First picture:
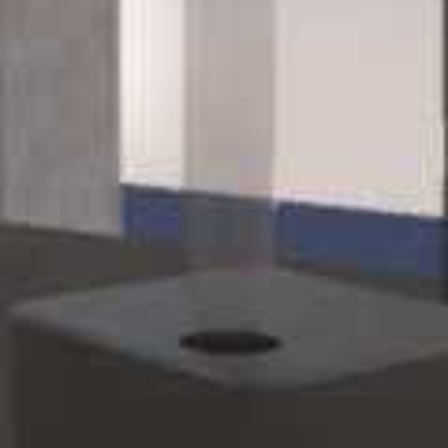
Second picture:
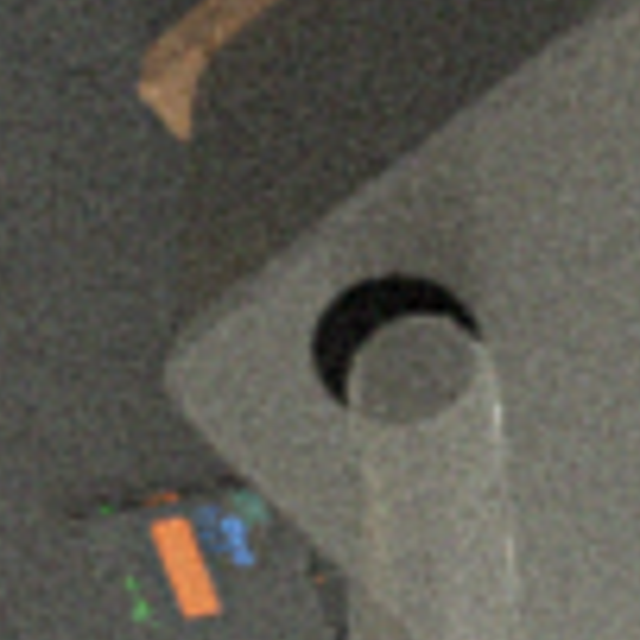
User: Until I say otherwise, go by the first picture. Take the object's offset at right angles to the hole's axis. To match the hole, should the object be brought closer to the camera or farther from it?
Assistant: Closer
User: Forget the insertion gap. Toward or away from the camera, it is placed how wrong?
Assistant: Too far away from the camera
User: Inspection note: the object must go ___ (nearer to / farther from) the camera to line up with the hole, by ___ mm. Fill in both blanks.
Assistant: Nearer to, 2.2 mm
